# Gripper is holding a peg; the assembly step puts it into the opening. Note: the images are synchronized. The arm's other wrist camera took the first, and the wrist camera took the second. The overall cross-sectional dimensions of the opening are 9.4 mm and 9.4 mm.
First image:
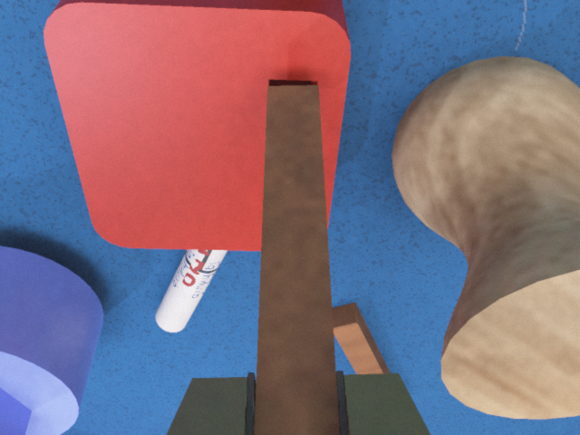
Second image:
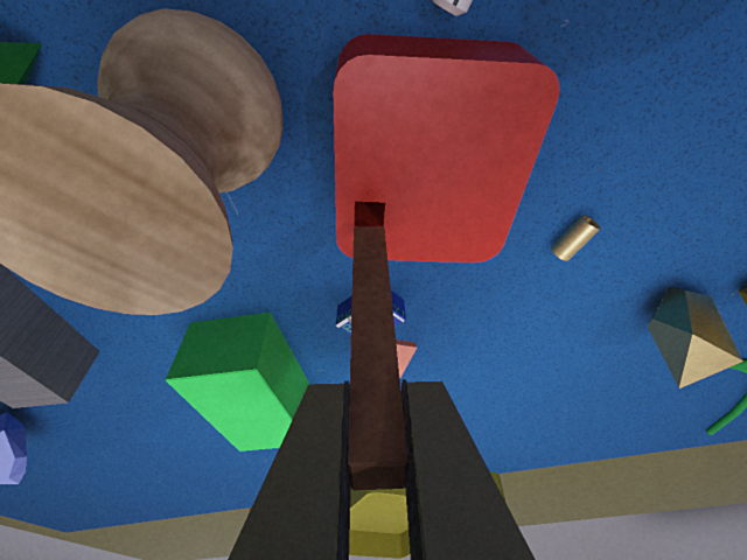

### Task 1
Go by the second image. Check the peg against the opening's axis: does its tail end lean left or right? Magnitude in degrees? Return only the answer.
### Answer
1 deg right
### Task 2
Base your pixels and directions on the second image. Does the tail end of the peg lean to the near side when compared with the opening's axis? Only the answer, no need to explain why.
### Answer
yes
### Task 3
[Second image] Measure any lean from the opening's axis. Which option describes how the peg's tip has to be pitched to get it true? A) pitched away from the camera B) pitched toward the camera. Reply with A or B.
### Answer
B
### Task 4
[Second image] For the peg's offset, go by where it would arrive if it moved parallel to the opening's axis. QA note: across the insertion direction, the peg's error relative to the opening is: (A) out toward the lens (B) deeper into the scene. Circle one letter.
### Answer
B
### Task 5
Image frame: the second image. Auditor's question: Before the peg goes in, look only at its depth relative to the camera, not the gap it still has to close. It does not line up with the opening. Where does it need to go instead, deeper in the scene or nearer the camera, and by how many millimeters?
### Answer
Nearer the camera, 4 mm
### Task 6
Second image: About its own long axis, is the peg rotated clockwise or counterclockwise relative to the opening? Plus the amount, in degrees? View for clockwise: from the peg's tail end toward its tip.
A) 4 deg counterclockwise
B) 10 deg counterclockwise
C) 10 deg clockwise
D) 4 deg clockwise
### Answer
A
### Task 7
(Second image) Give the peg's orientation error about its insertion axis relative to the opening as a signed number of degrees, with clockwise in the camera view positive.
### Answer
-4°
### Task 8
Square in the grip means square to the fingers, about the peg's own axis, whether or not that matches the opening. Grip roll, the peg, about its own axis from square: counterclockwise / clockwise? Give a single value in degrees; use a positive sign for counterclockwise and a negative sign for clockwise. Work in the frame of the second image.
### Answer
0
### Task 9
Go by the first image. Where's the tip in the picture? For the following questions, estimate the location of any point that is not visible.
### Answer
(293, 104)
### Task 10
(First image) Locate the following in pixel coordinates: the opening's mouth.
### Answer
(292, 101)
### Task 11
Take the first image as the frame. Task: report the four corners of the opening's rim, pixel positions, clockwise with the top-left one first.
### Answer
(268, 79), (317, 81), (314, 122), (267, 120)
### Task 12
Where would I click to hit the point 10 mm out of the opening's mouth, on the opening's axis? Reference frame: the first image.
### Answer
(293, 130)
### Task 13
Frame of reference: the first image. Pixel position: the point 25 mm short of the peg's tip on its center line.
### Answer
(294, 205)
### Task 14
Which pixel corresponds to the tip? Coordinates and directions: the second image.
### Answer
(369, 239)
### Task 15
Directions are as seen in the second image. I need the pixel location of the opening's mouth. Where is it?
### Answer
(369, 214)
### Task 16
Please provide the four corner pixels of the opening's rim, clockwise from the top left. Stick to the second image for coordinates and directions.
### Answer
(354, 201), (385, 202), (383, 227), (354, 226)
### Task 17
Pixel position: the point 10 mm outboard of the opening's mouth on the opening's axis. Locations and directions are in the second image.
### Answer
(369, 234)
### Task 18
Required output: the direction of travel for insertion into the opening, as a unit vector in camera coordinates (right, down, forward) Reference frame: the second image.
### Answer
[-0.01, -0.69, 0.72]
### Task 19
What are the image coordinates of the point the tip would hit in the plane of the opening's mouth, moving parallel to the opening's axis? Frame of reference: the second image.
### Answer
(369, 225)
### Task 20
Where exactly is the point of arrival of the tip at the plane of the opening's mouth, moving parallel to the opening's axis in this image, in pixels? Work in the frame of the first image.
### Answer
(292, 84)
